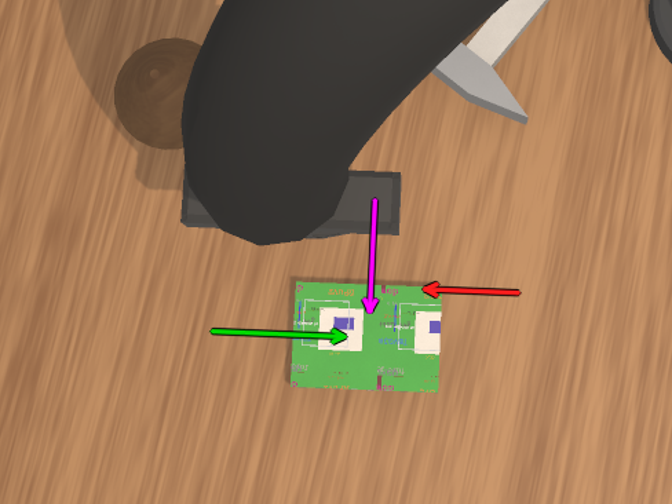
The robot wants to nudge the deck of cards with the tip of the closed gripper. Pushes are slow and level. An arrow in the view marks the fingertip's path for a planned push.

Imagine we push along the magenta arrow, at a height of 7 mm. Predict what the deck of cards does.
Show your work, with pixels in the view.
The push goes from [375, 200] to [369, 310].
In the view, it goes mostly down.
The center of mass is at [367, 337].
The push's line passes through the center of mass.
Pushing down, through the center of mass, slides it with almost no turn.
Answer: It slides along with almost no turn.
